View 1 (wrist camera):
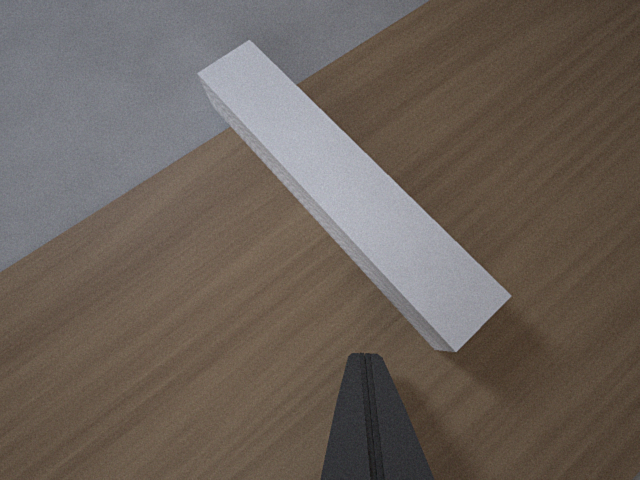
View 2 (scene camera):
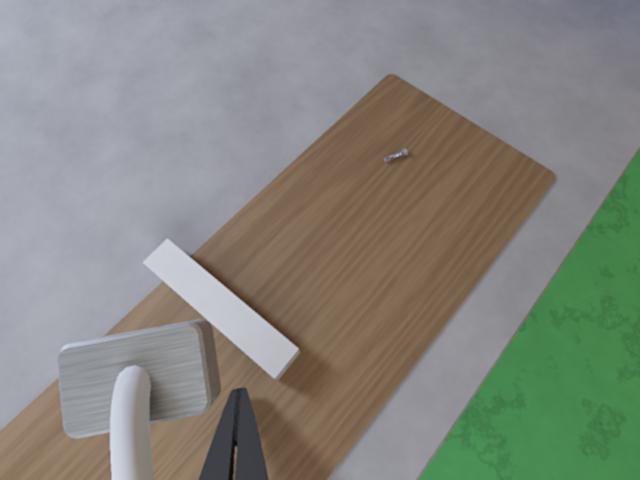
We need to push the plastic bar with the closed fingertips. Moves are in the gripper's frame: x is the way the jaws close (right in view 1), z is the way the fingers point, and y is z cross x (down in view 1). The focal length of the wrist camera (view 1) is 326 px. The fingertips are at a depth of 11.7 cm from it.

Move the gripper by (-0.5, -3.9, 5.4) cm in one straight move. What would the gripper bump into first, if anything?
The plastic bar

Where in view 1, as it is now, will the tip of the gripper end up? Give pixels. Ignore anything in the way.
(349, 189)

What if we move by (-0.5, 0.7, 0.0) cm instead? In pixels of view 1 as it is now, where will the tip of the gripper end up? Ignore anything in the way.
(348, 368)

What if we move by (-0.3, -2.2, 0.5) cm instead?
(359, 305)

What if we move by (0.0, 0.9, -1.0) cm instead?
(363, 398)
